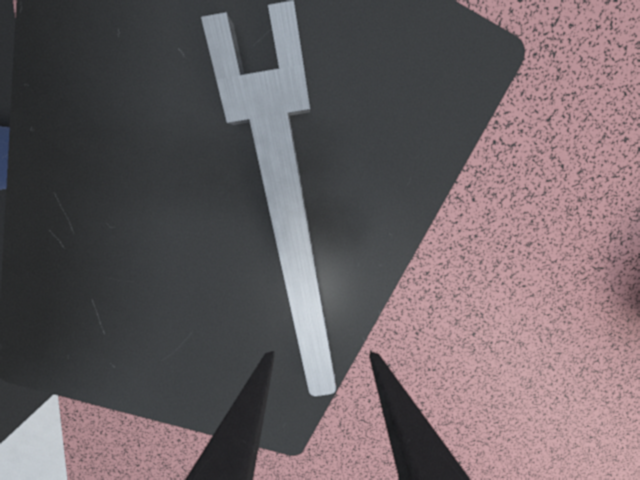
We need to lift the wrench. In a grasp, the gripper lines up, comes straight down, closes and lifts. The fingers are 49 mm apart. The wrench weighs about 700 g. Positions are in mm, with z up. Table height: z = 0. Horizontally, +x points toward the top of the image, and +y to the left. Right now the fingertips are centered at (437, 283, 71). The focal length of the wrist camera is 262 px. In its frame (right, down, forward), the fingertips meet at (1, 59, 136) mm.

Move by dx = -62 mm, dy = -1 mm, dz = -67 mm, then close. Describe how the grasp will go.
It swings in the fingers, since they grip too far from its center of mass.

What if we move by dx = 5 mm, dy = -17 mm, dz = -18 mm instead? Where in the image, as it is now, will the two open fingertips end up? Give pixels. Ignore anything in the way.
(307, 324) and (391, 324)

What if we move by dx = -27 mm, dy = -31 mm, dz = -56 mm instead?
(327, 328) and (392, 329)

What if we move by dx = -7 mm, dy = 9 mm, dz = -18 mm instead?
(264, 342) and (347, 342)

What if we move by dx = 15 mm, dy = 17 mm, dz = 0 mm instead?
(239, 329) and (338, 330)
